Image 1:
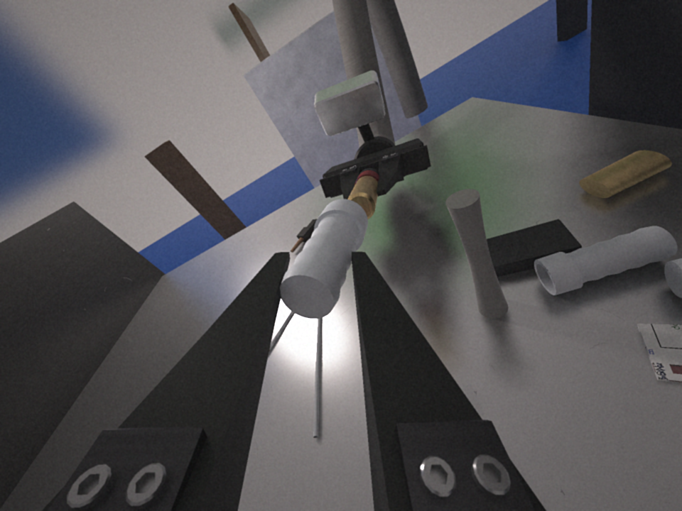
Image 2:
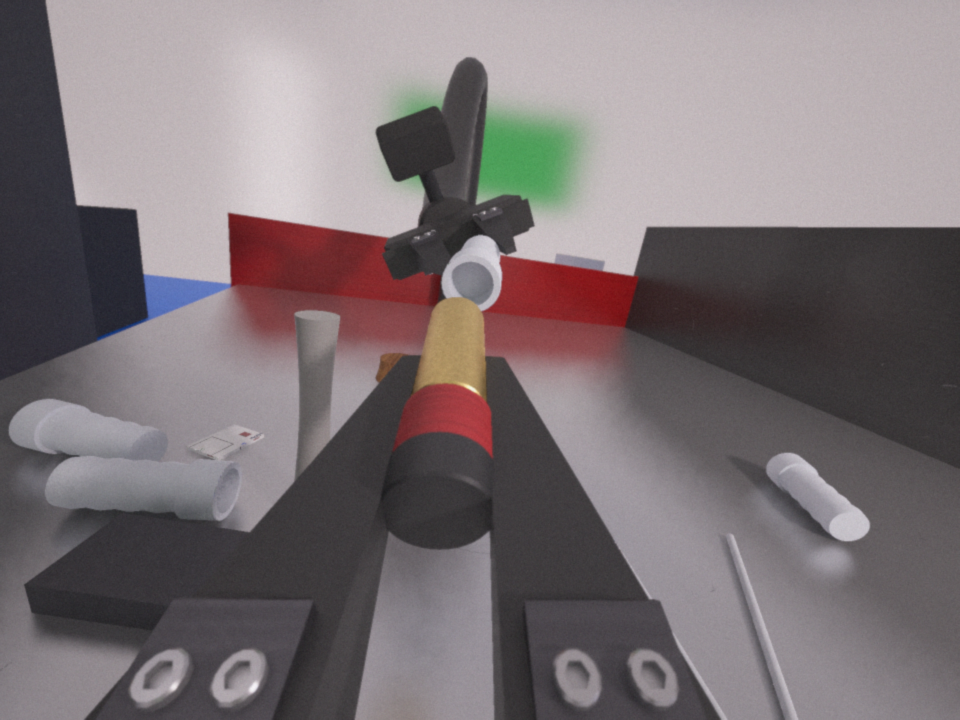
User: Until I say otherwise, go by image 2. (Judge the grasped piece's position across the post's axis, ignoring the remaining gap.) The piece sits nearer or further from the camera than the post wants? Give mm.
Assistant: Nearer, 3.4 mm.
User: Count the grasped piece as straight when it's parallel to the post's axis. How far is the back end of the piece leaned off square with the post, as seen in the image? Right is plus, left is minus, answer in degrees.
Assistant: 5°
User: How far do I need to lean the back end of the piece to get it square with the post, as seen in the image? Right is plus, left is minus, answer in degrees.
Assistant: -5°
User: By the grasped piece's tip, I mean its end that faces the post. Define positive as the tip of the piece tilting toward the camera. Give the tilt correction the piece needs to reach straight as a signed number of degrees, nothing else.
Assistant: -3
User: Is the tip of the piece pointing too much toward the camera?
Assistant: Yes
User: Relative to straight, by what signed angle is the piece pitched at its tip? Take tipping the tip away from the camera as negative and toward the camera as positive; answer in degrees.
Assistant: +3°
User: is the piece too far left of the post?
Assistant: no
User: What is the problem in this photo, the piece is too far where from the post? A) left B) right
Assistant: B
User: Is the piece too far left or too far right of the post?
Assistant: right
